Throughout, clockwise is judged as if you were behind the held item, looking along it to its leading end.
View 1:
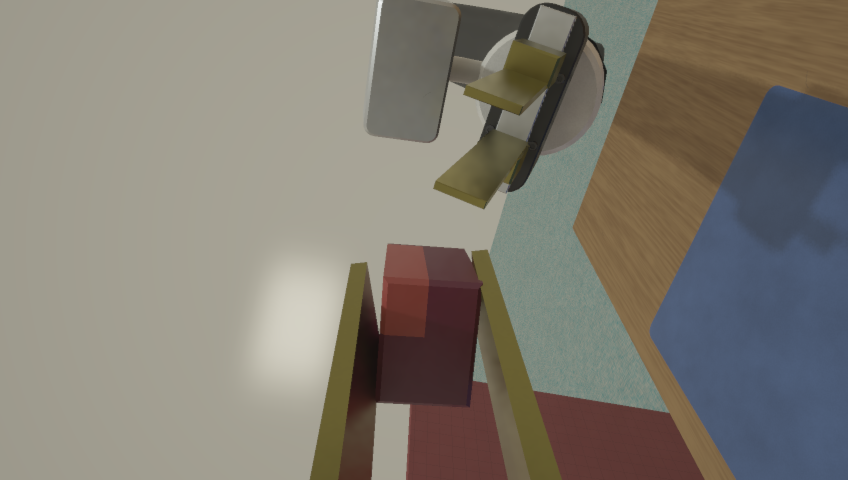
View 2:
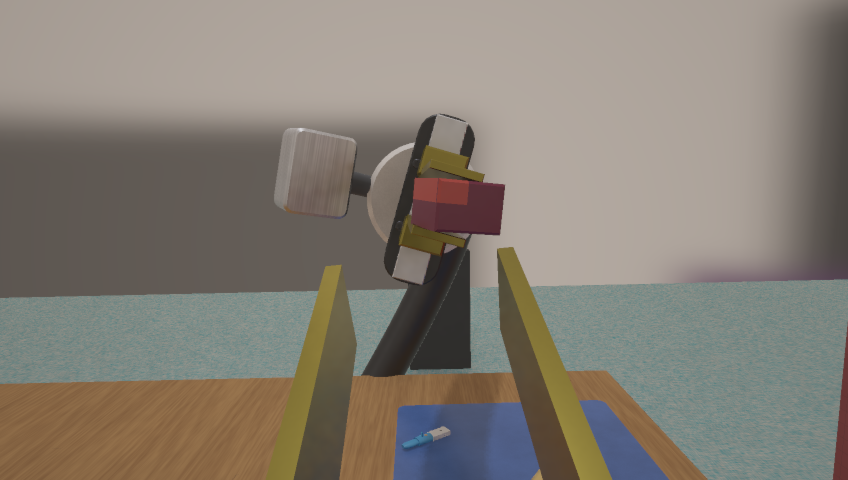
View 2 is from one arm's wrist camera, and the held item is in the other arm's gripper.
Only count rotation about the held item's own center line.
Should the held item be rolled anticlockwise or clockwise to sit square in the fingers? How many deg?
11° anticlockwise
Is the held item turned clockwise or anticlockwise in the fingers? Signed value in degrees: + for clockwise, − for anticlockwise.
11
